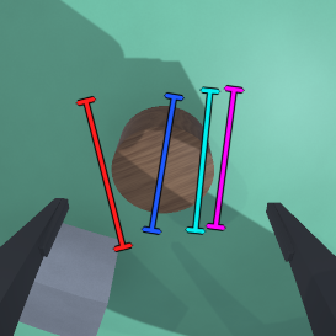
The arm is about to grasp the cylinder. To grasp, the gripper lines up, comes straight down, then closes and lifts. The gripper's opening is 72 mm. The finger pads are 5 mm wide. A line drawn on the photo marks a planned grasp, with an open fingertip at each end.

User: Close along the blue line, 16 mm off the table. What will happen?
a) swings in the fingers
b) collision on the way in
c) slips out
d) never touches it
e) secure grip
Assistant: e
